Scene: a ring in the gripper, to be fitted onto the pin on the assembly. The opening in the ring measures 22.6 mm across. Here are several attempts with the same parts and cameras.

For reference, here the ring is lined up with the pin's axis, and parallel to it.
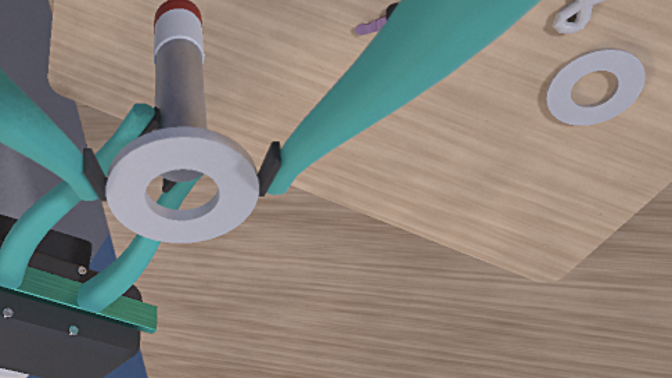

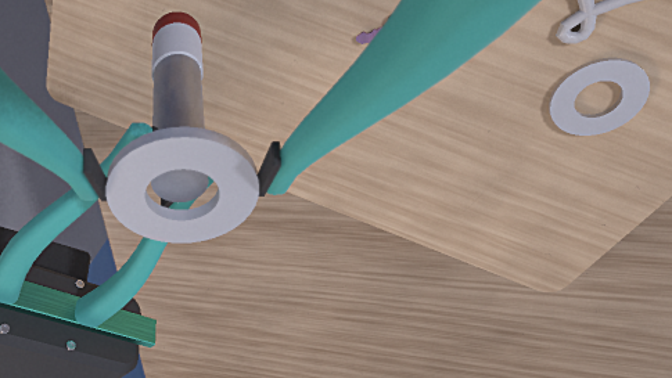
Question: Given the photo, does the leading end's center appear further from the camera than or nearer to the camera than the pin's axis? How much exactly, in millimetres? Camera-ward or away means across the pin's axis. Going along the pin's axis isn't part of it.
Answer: 1.5 mm nearer

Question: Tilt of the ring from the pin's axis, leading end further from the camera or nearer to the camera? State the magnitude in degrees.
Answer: 0°
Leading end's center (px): (181, 185)
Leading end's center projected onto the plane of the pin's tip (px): (181, 179)

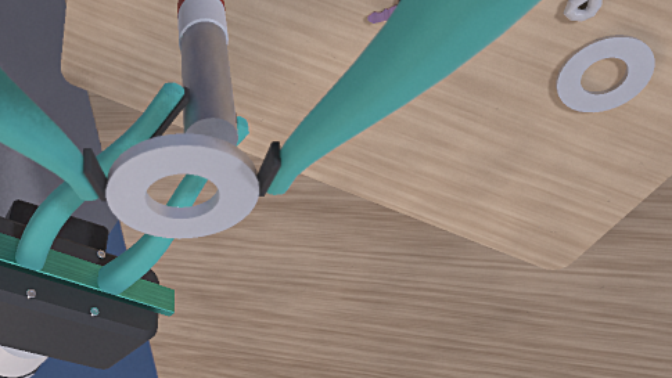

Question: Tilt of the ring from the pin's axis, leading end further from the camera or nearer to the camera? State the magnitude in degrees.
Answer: 6° nearer
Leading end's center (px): (181, 185)
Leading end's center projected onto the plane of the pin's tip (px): (180, 141)

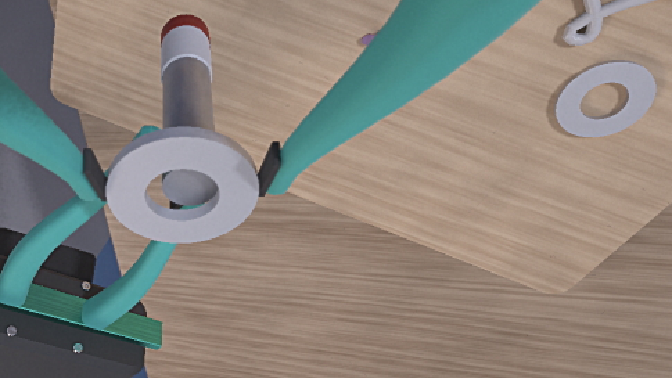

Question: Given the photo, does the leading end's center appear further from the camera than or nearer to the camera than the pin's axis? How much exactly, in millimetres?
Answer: 2.2 mm nearer

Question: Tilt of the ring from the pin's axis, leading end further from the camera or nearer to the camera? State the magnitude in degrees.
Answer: 0°
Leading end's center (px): (181, 185)
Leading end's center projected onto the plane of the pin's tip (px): (181, 181)

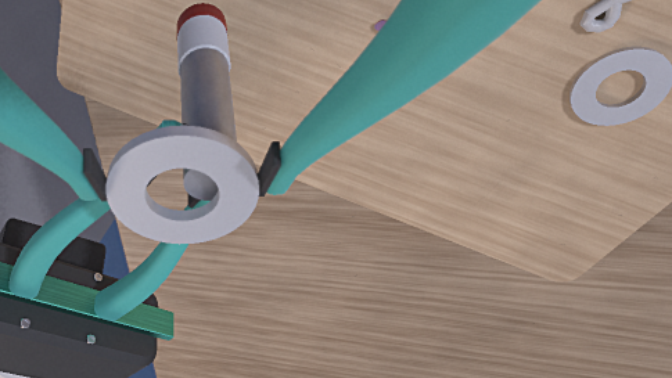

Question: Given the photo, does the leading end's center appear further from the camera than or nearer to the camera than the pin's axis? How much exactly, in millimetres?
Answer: 0.9 mm nearer

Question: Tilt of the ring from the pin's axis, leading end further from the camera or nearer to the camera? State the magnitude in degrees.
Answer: 3° further
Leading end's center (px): (182, 185)
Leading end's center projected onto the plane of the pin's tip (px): (182, 181)

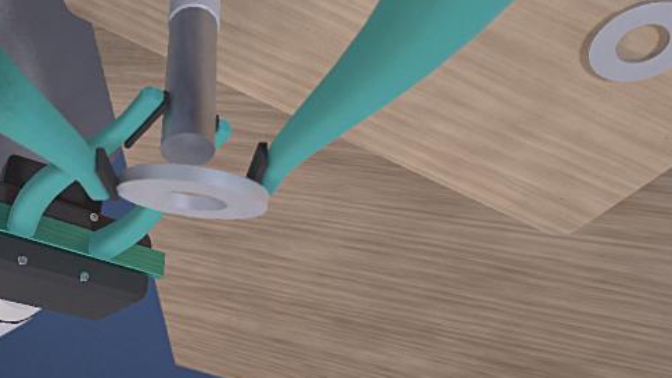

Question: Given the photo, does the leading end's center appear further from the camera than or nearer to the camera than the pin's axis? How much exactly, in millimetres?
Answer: 3.0 mm nearer

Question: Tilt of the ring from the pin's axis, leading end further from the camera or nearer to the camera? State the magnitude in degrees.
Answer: 19° nearer
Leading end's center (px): (192, 187)
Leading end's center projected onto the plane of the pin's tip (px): (194, 145)

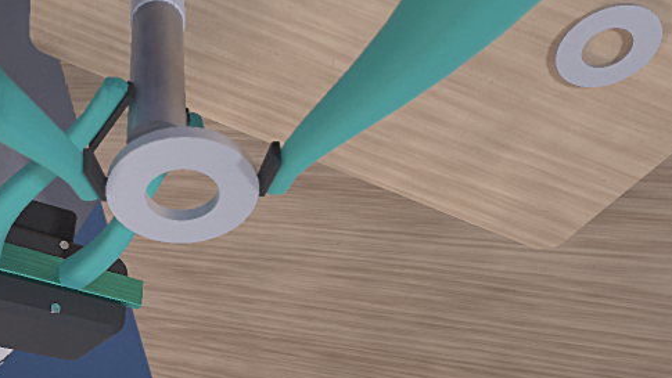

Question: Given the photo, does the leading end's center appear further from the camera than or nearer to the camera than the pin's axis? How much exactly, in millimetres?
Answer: 11.9 mm further

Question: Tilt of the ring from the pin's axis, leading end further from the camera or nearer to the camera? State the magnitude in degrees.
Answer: 5° further
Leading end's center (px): (181, 185)
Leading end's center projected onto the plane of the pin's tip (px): (181, 169)

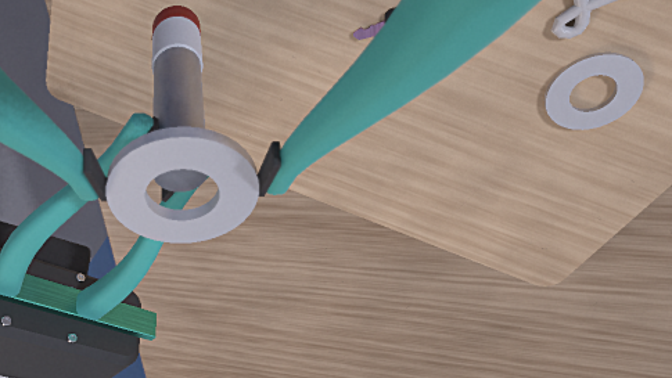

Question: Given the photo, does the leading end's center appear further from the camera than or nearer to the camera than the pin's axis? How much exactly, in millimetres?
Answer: 1.2 mm nearer

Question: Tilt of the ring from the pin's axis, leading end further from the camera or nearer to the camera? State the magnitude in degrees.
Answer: 0°
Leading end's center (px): (181, 185)
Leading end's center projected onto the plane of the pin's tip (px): (181, 169)
